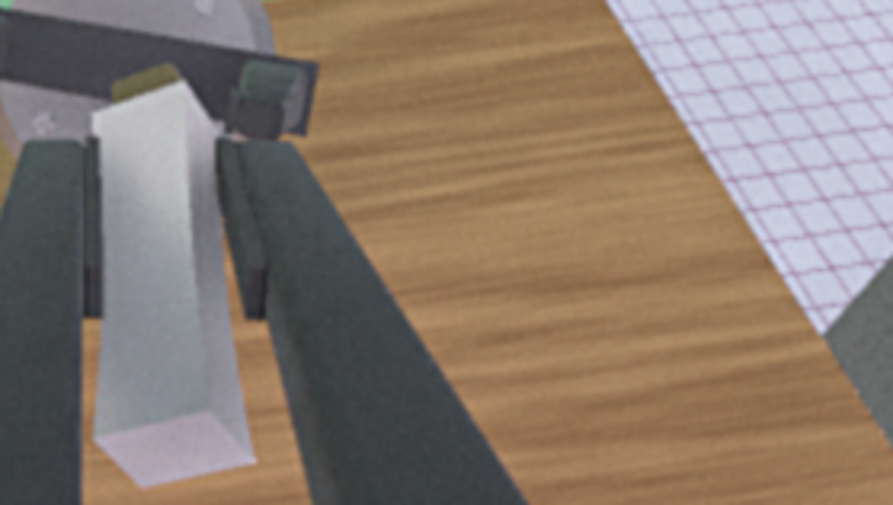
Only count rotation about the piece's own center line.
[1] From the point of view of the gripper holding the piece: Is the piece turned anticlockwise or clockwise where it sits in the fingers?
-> anticlockwise
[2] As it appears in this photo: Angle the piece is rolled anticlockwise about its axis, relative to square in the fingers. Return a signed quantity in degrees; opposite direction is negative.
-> 27
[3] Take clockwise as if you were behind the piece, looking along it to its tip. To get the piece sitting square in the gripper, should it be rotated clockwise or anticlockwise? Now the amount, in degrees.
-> 27° clockwise
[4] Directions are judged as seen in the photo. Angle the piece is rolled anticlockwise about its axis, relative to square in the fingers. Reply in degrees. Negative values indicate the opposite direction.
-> 27
